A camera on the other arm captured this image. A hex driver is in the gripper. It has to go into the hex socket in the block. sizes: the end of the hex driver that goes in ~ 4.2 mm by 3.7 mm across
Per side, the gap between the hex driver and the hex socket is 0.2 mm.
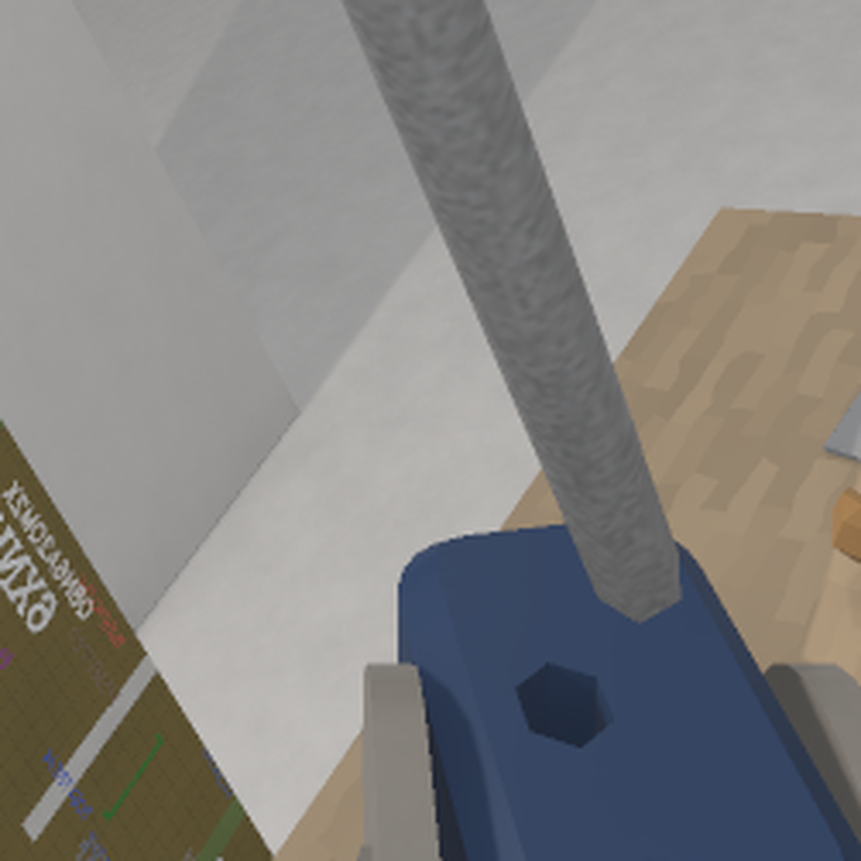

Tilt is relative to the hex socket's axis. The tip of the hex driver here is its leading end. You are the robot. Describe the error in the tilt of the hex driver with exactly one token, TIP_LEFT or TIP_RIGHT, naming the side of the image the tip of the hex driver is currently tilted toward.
TIP_RIGHT

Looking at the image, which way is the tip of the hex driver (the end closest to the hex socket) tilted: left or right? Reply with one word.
right

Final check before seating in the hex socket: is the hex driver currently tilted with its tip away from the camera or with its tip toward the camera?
It is tilted with its tip 22° away from the camera.

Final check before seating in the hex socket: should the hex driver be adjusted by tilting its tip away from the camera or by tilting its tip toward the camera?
It should be adjusted by tilting its tip 22° toward the camera.

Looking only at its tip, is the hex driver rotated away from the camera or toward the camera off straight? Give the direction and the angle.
Away from the camera, 22°

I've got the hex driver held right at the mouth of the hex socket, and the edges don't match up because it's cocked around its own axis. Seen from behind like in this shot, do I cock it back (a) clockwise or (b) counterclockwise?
b

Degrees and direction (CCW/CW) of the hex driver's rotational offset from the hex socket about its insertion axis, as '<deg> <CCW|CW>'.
22 CW

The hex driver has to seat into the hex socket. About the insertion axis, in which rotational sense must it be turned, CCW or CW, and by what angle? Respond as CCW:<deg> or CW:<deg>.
CCW:22

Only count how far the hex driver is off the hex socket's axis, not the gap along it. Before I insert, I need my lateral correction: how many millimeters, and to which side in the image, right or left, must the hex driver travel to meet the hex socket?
3.1 mm, left

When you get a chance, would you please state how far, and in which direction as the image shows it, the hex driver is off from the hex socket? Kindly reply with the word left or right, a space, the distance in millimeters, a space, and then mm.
right 3.1 mm
